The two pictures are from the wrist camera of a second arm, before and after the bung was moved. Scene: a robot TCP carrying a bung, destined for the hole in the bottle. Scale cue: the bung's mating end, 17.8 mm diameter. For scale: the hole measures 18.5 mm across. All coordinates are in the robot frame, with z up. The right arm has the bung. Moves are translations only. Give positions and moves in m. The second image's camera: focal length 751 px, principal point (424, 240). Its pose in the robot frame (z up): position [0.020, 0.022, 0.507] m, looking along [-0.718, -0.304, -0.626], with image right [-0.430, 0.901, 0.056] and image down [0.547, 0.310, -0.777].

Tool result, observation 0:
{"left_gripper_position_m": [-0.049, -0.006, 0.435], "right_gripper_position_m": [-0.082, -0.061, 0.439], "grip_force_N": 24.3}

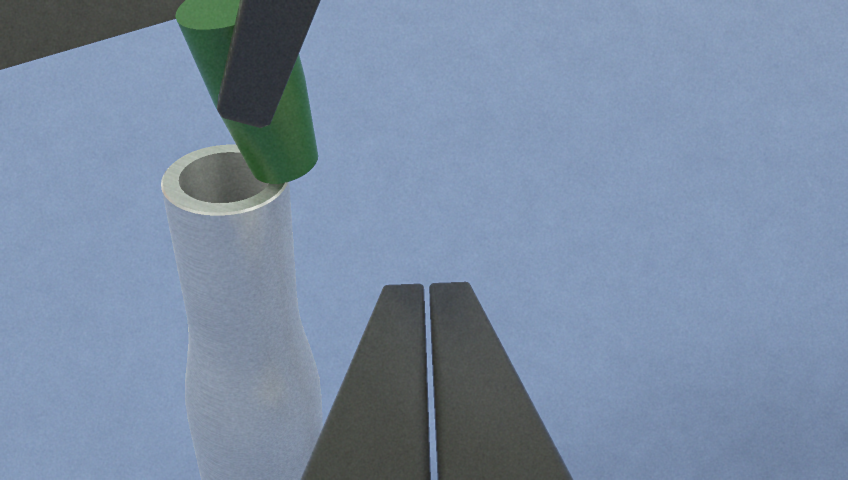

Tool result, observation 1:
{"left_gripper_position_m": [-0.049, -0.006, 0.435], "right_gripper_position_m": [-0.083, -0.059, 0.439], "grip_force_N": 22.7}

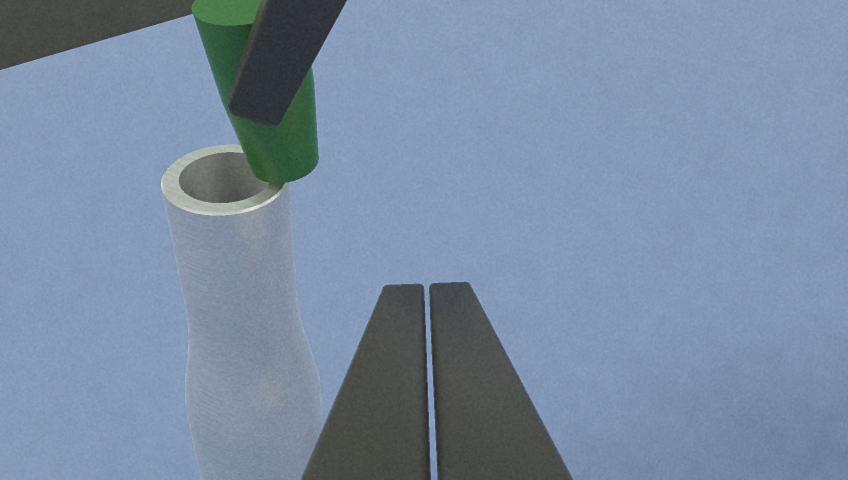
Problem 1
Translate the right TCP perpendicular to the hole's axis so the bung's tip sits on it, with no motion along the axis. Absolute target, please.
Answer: [-0.076, -0.069, 0.439]
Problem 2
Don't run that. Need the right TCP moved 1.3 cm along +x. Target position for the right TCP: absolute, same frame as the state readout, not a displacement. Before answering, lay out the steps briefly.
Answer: Now at [-0.083, -0.059, 0.439]
Move by [0.013, 0.000, 0.000]
x: -0.083 + 0.013 = -0.070
y: -0.059 + 0.000 = -0.059
z: 0.439 + 0.000 = 0.439
So: [-0.070, -0.059, 0.439]
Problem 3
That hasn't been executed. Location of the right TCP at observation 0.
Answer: [-0.082, -0.061, 0.439]
